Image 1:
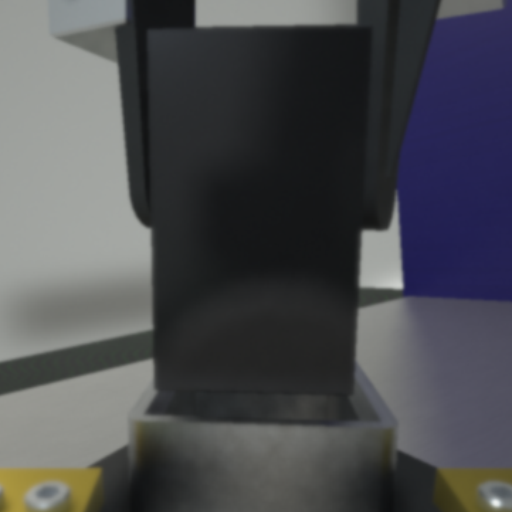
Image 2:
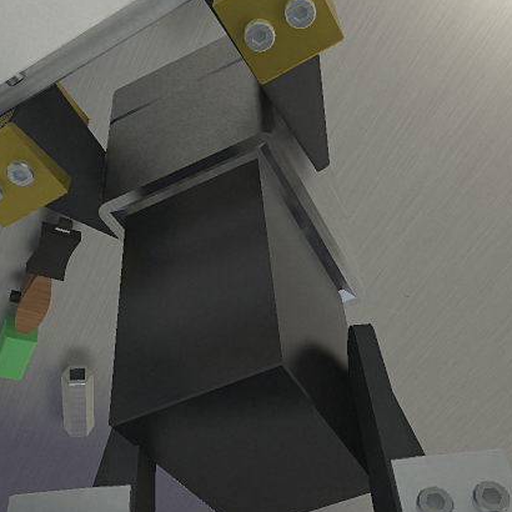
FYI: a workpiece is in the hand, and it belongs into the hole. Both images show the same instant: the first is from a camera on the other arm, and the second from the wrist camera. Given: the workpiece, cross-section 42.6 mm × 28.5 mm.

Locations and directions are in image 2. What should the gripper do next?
Move the workpiece 3.6 mm further from the camera. Then push it straight in.
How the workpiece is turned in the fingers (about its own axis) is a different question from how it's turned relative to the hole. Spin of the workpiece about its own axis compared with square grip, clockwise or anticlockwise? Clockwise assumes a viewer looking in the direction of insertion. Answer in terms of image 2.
Anticlockwise
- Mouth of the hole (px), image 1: (261,372)
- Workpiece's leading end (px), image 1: (254,357)
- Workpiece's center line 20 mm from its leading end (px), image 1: (256,246)
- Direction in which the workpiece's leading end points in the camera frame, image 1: [-0.01, 0.98, 0.18]
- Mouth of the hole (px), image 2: (242,258)
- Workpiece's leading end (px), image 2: (241,258)
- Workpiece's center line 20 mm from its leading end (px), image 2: (247,329)
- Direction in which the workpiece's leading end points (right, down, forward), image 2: [-0.10, -0.72, 0.68]
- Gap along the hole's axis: 3.8 mm
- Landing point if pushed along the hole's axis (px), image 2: (240,246)
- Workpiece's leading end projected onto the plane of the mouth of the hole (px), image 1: (254,377)
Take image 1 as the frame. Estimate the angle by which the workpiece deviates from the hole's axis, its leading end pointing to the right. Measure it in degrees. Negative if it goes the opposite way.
0
